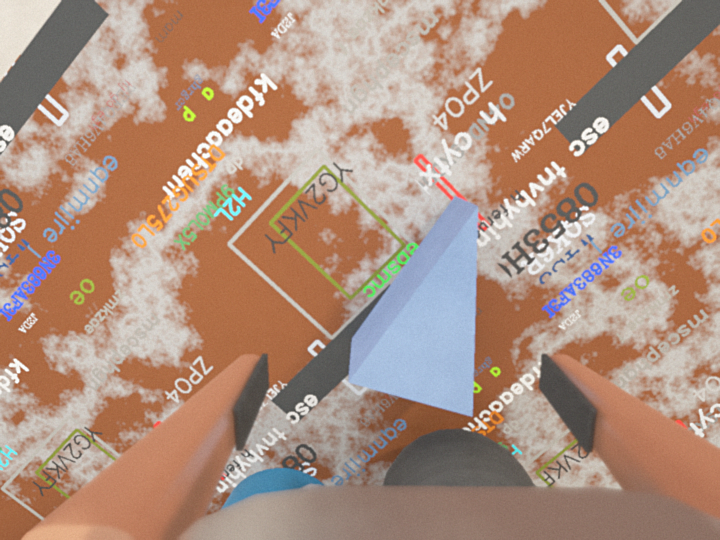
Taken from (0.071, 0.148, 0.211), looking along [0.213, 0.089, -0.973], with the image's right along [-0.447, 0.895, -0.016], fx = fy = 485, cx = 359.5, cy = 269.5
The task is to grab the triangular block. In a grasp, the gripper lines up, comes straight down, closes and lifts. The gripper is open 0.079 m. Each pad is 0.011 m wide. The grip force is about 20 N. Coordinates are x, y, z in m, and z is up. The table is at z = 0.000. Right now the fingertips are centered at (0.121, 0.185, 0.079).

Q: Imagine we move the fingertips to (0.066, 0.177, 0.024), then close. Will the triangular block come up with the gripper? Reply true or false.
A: false

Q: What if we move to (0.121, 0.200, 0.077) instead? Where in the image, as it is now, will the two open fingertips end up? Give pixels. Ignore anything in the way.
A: (316, 387) and (581, 388)

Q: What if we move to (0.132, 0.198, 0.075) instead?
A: (295, 409) and (552, 410)

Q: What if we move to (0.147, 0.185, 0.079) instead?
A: (235, 439) and (495, 440)

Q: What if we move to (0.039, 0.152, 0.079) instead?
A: (284, 44) and (601, 41)
